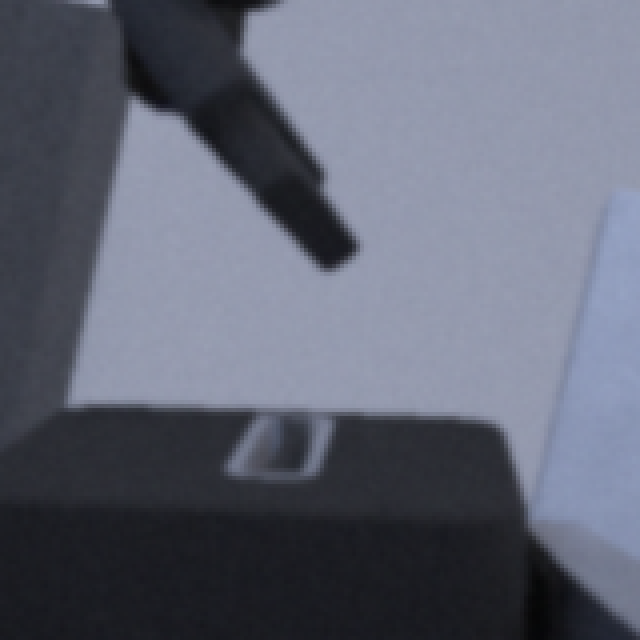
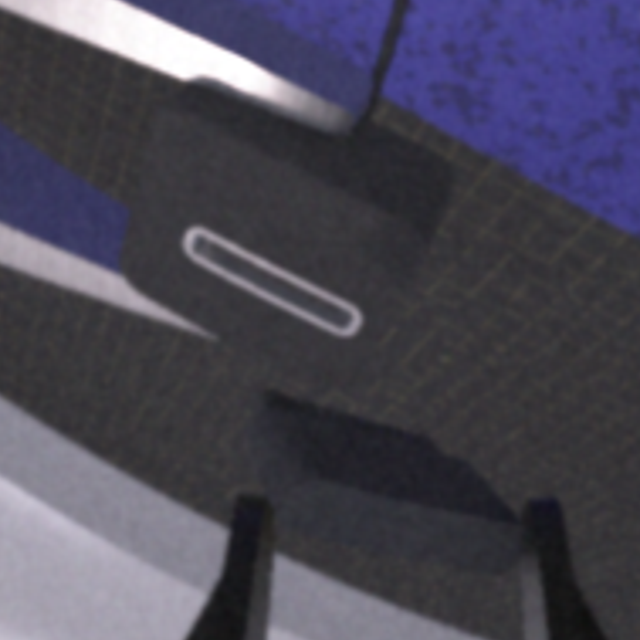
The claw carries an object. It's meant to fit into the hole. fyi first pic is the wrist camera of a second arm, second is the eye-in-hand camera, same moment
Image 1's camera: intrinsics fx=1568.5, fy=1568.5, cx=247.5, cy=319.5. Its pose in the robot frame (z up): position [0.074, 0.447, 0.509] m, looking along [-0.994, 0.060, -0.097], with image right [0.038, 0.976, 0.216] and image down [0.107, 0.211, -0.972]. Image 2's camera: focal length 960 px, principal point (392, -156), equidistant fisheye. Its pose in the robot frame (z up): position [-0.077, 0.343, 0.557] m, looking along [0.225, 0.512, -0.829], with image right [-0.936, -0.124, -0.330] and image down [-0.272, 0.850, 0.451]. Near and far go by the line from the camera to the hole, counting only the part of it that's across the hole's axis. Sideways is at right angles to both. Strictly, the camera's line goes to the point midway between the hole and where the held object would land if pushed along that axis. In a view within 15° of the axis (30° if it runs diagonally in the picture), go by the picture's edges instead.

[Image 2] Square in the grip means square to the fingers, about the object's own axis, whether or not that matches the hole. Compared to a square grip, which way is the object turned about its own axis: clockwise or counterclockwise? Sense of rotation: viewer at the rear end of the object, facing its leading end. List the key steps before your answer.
Across its leading end, its midline runs from (336, 443) to (350, 413)
Square in the fingers, that would run from (343, 443) to (343, 413)
So it's rolled about 25° clockwise
Answer: Clockwise
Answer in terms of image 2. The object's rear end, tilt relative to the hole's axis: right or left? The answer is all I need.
Right
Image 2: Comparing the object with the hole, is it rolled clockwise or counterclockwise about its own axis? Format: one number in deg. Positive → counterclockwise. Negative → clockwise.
-6
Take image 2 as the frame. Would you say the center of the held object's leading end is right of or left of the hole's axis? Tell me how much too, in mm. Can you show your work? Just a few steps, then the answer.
Leading end at (343, 428), hole at (270, 282)
Gap along the axis ≈ 16.5 mm
Pushed straight in, it lands at (383, 342)
Its miss has a component of 128.2 px right
Scale that way ≈ 7.25 px/mm
Offset = 128.2 / 7.25 = 17.7 mm
Answer: Right, 17.7 mm
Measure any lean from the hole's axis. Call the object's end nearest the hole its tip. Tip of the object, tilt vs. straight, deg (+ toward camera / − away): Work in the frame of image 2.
-38°
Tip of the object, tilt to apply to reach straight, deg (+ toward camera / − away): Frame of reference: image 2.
38°
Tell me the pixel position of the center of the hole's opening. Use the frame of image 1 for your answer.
(284, 443)
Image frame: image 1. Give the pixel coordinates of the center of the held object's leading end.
(313, 227)
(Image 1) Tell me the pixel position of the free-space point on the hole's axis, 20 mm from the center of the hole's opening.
(289, 193)
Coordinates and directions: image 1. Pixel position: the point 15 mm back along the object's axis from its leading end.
(230, 105)
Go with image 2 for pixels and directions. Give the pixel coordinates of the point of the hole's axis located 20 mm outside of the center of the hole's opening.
(207, 380)
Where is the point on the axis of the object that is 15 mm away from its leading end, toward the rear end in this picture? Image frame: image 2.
(378, 482)
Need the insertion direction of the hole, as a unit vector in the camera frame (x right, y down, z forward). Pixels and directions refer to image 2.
[0.30, -0.27, 0.91]
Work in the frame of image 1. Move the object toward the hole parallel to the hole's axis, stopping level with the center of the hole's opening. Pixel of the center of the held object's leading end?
(309, 408)
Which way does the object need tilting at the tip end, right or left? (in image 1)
Left
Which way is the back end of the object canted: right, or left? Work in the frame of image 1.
It's canted left.
